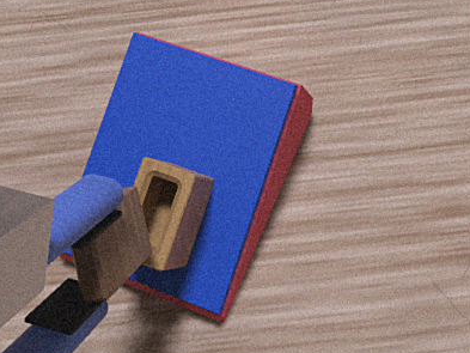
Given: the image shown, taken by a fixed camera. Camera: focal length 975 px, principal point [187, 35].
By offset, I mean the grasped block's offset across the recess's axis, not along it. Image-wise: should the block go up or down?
Up
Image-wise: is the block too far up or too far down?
Too far down
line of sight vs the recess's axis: 15°
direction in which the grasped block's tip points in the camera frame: [0.29, -0.13, 0.95]
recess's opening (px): [152, 213]
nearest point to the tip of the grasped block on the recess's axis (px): [138, 212]
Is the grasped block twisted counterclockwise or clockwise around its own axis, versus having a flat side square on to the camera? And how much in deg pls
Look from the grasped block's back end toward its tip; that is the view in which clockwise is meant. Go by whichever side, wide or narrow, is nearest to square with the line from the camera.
31° clockwise
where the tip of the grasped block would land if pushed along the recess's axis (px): [149, 220]
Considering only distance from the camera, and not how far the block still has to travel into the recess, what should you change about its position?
Move it closer to the camera
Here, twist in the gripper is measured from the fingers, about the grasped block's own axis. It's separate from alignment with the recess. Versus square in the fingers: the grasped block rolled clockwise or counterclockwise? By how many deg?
22° counterclockwise
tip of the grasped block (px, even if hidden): [134, 219]
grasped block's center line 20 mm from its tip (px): [105, 246]
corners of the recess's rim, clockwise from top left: [151, 174], [177, 184], [154, 252], [127, 242]
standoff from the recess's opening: 14.1 mm
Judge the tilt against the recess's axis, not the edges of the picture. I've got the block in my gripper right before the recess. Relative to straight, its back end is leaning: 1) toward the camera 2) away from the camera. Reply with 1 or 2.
2
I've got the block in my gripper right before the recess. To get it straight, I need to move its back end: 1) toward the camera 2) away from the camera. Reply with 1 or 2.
1
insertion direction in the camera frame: [0.23, 0.18, 0.96]
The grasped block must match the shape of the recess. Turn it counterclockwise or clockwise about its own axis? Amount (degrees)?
29° clockwise
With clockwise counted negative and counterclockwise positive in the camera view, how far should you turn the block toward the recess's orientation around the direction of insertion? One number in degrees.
-29°
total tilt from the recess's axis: 18°
